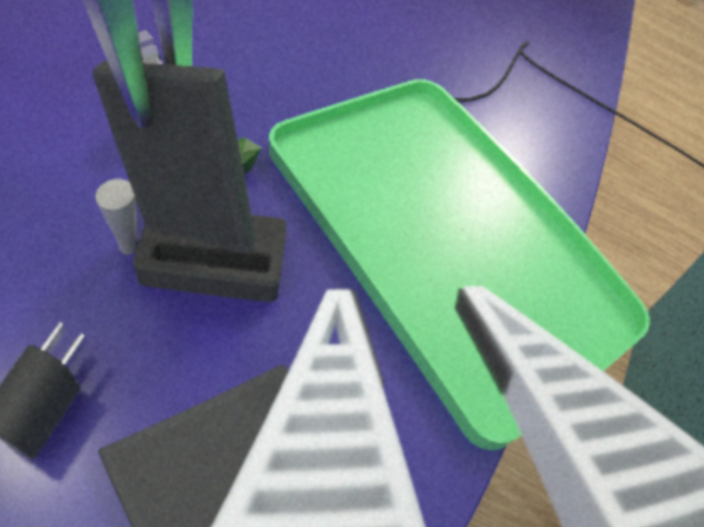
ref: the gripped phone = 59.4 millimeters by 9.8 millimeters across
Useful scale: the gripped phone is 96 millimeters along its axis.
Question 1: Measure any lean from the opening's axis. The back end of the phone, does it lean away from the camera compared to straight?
Yes

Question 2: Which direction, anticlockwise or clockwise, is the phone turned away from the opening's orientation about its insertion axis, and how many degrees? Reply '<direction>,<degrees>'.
clockwise,15

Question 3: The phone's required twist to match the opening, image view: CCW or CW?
CCW

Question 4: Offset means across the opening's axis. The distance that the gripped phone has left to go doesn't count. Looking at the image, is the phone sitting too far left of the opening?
Yes

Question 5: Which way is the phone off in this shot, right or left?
It's off to the left.

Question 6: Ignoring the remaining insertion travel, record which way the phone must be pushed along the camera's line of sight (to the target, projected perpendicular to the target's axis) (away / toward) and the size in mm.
Toward, 5.2 mm

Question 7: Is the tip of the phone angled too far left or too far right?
Too far right

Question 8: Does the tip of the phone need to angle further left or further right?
Further left

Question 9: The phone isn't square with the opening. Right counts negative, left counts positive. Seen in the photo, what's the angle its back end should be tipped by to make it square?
-7°

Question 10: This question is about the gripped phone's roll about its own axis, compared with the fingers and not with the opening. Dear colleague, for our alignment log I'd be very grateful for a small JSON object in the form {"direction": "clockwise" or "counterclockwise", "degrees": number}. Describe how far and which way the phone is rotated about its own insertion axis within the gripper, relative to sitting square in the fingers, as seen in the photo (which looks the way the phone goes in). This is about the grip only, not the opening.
{"direction": "counterclockwise", "degrees": 21}
